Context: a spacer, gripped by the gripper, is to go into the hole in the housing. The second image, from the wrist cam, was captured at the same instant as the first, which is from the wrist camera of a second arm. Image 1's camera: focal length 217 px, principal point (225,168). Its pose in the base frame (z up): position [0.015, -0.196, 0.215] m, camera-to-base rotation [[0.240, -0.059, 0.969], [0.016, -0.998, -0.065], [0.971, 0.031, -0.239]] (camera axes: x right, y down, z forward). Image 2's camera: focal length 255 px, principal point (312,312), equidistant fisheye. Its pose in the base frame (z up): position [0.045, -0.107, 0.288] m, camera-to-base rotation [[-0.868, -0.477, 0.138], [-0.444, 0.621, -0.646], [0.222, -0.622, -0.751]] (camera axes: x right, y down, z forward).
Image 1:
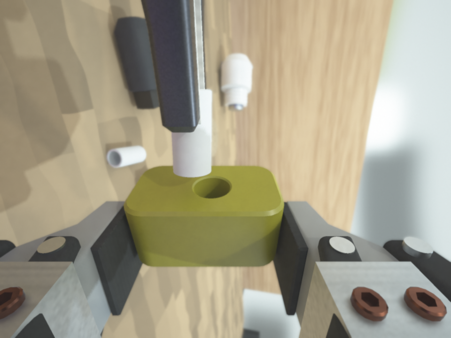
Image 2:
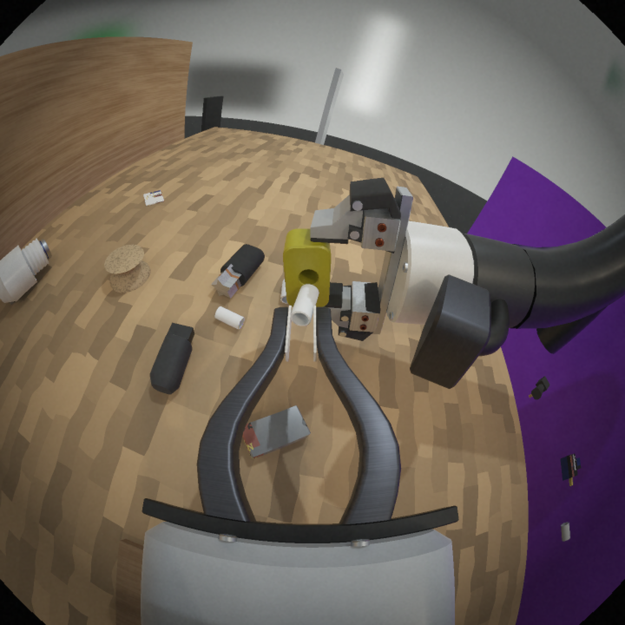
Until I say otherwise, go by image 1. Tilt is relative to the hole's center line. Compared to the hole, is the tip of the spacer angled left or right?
Left.
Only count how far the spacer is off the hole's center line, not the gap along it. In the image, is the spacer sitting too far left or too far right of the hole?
Left
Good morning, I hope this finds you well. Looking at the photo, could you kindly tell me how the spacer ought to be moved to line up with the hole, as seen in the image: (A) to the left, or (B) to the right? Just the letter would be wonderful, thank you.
B
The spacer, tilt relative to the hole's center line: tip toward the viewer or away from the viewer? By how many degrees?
toward, 11°
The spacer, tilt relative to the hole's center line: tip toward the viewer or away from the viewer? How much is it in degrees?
toward, 11°
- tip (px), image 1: (192,170)
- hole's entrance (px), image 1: (212,186)
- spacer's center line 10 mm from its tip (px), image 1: (191,134)
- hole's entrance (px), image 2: (308,277)
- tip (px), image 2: (309,291)
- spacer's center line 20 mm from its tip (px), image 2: (300,317)
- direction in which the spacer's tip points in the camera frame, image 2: [0.20, -0.67, 0.71]
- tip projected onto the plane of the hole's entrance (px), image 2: (309,285)
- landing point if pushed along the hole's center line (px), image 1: (193,187)
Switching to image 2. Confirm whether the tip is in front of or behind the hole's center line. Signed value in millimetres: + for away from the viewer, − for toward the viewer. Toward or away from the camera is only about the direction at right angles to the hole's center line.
5.1
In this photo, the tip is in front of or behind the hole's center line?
behind
